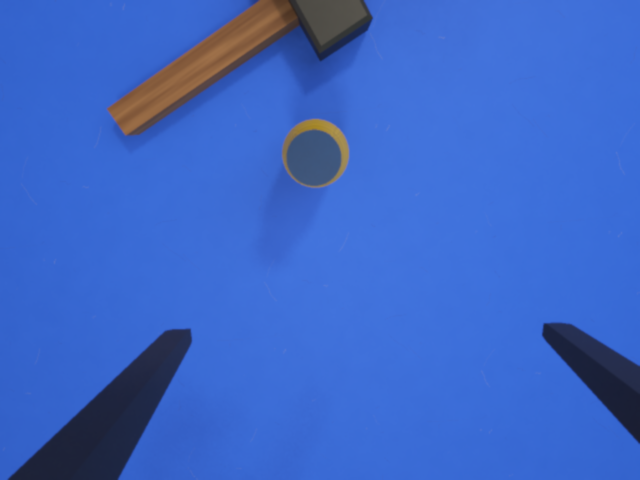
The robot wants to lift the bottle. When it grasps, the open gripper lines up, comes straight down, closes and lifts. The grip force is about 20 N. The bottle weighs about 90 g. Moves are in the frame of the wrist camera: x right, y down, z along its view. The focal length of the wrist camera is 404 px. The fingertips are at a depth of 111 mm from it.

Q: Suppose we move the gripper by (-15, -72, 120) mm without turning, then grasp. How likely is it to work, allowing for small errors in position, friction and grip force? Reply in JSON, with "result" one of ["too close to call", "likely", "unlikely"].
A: {"result": "likely"}

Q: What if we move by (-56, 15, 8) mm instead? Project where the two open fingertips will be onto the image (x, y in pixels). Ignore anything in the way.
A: (10, 379) and (334, 375)

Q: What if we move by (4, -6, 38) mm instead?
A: (235, 293) and (496, 288)

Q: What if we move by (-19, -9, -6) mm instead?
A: (112, 306) and (483, 300)
